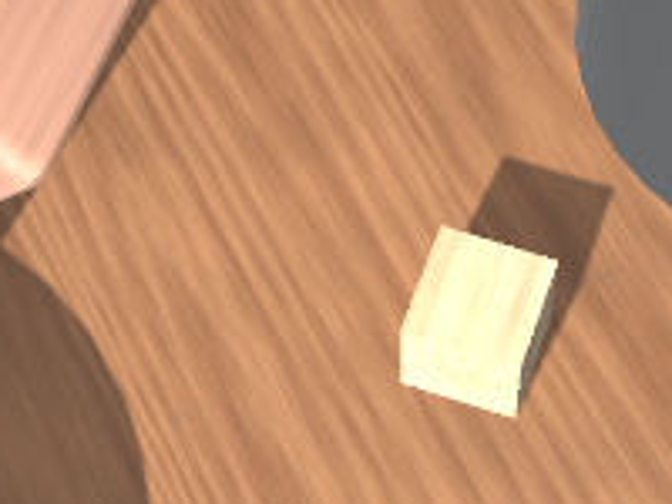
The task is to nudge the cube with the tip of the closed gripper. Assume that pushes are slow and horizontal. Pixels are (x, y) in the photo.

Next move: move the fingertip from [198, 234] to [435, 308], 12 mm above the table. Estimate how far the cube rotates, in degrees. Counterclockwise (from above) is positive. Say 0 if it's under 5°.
0
